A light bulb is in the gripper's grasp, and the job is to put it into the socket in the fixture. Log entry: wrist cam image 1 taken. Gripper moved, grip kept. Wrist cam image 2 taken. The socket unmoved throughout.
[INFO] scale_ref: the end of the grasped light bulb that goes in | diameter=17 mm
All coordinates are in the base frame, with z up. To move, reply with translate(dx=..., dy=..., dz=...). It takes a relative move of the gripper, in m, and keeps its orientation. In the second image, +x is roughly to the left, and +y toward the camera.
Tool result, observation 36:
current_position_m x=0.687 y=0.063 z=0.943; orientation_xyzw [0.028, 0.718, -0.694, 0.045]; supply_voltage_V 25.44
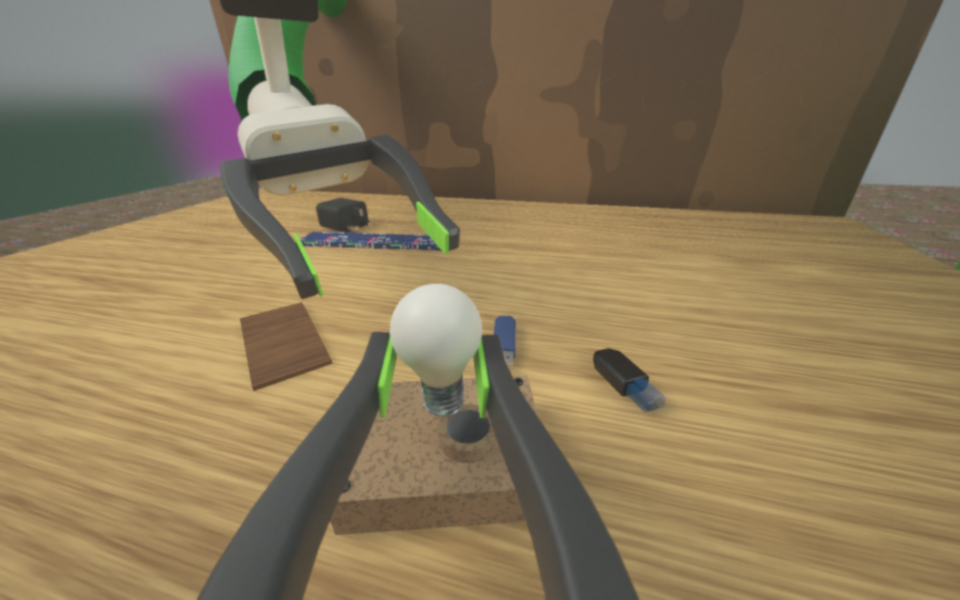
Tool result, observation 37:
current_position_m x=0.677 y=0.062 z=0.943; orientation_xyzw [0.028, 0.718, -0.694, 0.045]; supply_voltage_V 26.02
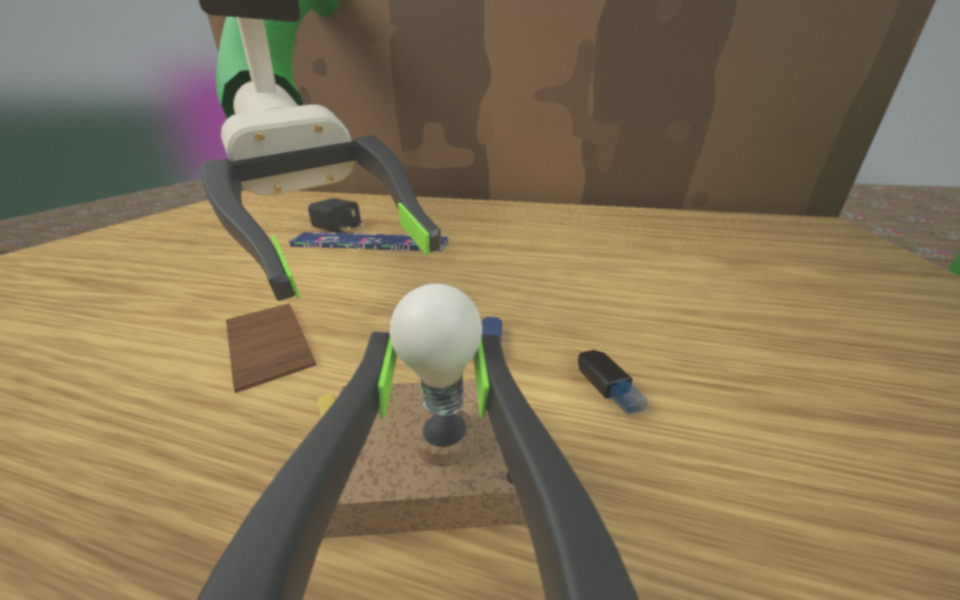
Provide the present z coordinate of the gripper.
0.943
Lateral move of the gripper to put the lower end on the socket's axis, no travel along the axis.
translate(dx=0.000, dy=0.008, dz=0.000)
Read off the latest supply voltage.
26.02 V
